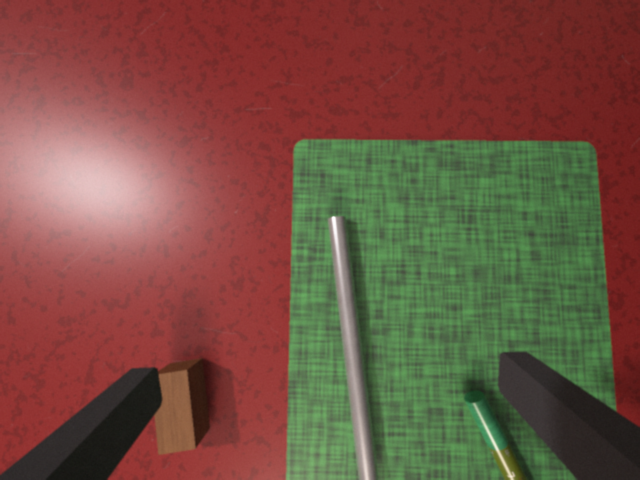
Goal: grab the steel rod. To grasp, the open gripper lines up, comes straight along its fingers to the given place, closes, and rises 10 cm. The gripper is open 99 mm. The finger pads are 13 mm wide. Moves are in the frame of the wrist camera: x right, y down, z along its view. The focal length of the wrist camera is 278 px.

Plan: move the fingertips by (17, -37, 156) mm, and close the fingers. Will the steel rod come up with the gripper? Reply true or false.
false
